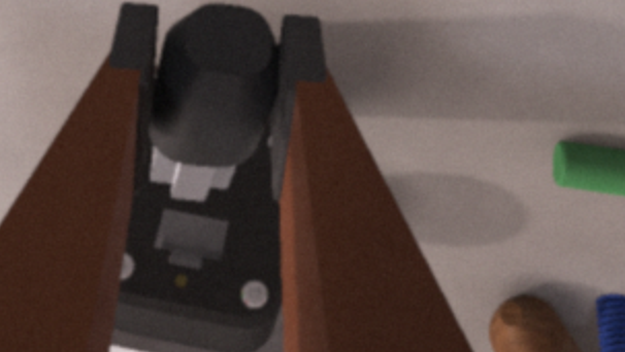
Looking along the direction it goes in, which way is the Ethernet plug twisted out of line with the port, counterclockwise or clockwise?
It's twisted 8° counterclockwise out of line.

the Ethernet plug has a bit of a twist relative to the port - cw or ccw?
ccw

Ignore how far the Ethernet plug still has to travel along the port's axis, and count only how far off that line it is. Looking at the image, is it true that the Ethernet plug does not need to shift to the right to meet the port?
No

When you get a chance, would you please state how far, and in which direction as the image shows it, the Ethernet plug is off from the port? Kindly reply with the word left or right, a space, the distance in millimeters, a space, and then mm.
left 1 mm

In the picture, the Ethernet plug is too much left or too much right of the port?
Too much left

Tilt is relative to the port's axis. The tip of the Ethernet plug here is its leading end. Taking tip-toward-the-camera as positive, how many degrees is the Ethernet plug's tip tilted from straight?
-2 degrees

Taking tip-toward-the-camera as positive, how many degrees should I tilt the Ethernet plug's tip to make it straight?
2 degrees

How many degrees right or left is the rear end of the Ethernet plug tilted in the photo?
5° right.

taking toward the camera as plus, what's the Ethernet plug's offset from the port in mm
+5 mm

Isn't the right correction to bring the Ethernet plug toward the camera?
No

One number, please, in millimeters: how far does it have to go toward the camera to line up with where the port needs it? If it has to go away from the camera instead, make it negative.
-5 mm
